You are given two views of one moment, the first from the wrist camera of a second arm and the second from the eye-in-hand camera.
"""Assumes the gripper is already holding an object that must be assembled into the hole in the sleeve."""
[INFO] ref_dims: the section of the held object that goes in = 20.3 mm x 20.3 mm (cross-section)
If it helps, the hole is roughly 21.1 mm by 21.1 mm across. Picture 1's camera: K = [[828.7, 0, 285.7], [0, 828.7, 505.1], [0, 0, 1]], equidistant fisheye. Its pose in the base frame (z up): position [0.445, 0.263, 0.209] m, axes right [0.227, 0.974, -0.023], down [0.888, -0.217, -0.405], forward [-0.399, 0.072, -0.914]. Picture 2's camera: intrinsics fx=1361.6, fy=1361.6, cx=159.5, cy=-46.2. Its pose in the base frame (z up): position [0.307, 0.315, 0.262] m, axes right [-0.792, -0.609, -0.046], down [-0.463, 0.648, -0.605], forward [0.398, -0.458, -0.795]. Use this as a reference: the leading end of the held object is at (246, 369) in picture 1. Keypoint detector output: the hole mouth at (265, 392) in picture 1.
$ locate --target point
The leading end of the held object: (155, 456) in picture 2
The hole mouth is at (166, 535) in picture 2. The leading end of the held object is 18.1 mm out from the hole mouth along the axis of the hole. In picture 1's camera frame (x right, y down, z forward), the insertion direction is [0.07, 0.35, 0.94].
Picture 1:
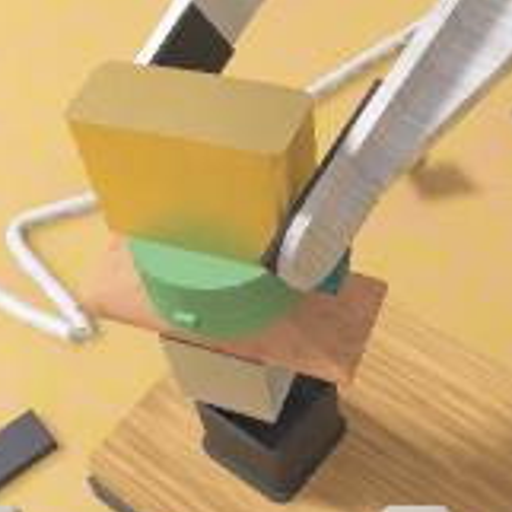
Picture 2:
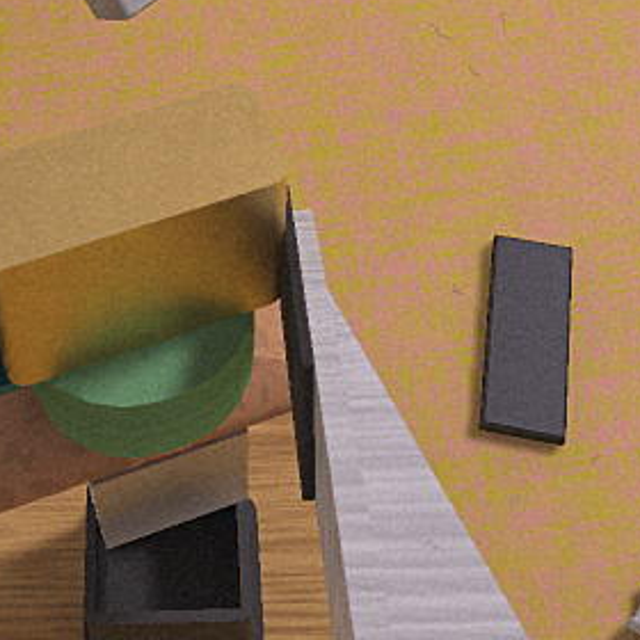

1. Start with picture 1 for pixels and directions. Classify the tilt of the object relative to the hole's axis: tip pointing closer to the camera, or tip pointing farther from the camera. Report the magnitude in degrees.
0 degrees
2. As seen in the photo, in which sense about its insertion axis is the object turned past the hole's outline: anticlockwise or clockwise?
anticlockwise
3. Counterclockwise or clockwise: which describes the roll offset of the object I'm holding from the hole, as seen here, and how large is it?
Counterclockwise, 18°.
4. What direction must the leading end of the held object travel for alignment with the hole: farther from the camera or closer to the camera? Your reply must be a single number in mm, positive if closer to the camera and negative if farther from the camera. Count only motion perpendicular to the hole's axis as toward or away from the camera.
-3.6
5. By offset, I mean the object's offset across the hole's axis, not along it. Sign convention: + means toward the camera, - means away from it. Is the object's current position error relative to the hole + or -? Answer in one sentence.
The error is +.
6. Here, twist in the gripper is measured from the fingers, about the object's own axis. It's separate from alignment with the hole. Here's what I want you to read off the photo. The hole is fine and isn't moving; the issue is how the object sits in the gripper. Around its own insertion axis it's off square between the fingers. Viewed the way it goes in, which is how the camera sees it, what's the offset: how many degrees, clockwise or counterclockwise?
18 degrees counterclockwise
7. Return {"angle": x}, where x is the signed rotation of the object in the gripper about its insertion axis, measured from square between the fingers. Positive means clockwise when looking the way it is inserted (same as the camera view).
{"angle": -18}
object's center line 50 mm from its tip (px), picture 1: (209, 212)
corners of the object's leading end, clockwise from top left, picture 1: (221, 320), (306, 344), (273, 422), (185, 396)
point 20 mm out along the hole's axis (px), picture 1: (256, 347)
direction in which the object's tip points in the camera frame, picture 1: [0.07, 0.35, 0.94]
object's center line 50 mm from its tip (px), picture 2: (133, 284)
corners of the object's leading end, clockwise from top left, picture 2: (70, 416), (196, 373), (243, 499), (109, 547)
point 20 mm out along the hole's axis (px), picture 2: (160, 484)
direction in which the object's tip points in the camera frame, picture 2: [0.05, 0.67, 0.74]
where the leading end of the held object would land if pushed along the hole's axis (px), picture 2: (161, 503)
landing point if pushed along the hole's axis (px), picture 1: (255, 409)
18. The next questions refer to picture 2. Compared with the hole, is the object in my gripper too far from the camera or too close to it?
It's too far from the camera.
